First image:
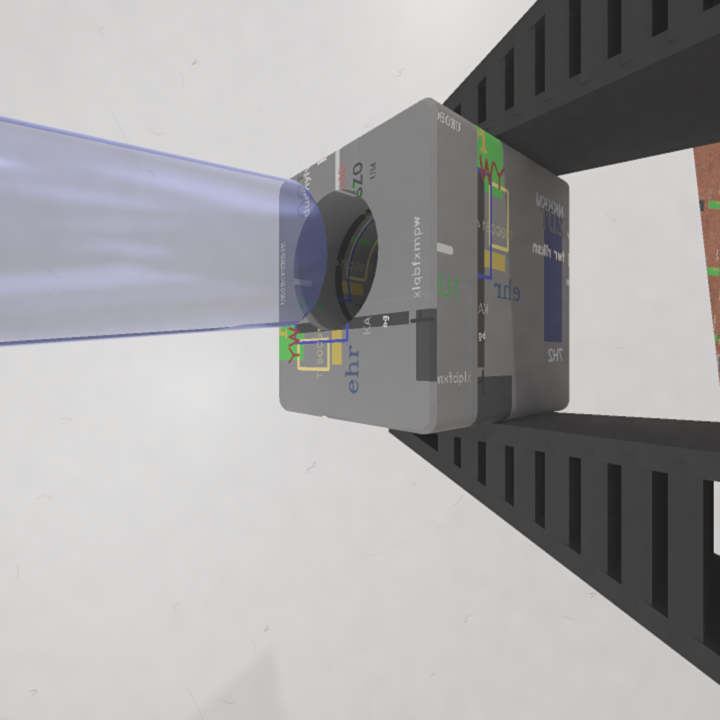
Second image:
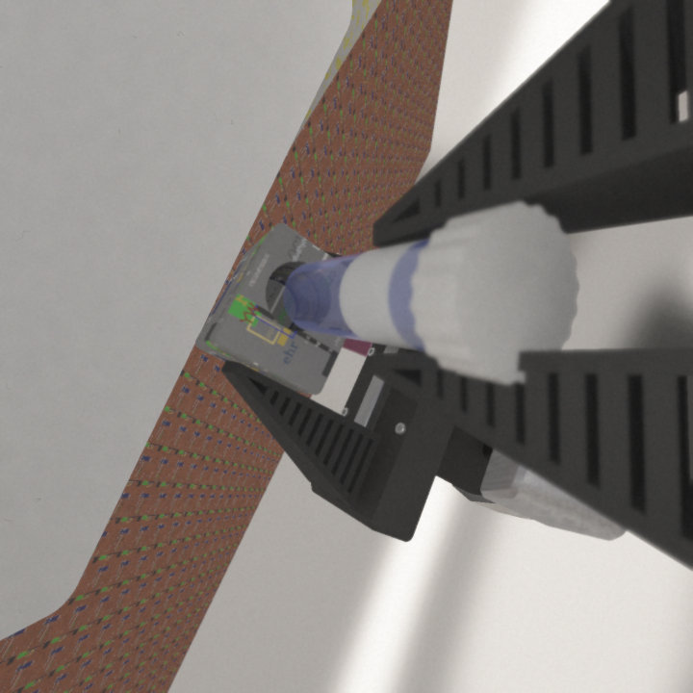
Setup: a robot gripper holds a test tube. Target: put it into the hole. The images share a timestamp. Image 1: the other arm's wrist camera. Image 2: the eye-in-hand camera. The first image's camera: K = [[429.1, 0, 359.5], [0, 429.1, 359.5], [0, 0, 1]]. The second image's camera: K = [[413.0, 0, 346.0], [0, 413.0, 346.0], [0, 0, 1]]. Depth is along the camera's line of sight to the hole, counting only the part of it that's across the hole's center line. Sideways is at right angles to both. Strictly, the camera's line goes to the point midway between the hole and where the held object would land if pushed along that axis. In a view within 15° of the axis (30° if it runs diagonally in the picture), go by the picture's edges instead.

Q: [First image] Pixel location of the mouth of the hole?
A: (330, 261)
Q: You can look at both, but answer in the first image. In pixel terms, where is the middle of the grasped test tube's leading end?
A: (285, 255)
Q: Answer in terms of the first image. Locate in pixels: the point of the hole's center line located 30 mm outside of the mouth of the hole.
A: (137, 224)
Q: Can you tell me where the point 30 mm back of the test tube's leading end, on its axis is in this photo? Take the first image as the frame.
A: (44, 239)
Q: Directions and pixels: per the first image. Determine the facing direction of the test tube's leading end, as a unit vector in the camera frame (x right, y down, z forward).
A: [0.71, -0.11, 0.70]
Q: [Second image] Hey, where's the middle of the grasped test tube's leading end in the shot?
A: (314, 297)
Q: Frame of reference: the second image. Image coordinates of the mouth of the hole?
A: (299, 296)
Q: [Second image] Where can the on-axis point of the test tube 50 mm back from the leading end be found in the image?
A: (411, 296)
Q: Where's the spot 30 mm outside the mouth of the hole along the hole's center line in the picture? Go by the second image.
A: (340, 281)
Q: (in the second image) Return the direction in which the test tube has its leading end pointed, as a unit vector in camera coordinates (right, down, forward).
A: [-0.47, -0.10, 0.88]
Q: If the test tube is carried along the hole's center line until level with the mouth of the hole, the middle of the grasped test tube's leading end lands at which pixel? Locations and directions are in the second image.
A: (302, 301)
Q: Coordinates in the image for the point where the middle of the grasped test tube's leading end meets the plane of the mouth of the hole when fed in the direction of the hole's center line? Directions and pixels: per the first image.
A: (337, 265)
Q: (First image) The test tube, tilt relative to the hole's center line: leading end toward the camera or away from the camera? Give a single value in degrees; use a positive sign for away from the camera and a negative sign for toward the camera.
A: 5
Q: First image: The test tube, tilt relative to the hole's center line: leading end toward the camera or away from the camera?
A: Away
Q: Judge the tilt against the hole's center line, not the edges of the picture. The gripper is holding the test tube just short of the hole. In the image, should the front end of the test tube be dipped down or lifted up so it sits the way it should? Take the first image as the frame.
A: down
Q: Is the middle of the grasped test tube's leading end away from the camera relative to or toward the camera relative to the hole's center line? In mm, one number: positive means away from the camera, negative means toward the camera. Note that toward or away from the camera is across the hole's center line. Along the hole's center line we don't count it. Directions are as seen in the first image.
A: -2.0
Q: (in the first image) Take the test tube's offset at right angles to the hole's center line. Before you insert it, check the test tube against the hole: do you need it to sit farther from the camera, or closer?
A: Farther
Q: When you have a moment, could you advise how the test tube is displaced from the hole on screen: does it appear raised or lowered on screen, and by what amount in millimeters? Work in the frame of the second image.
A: Lowered, 2.0 mm
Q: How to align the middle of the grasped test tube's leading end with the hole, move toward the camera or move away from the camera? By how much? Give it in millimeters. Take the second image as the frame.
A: Toward, 0.5 mm
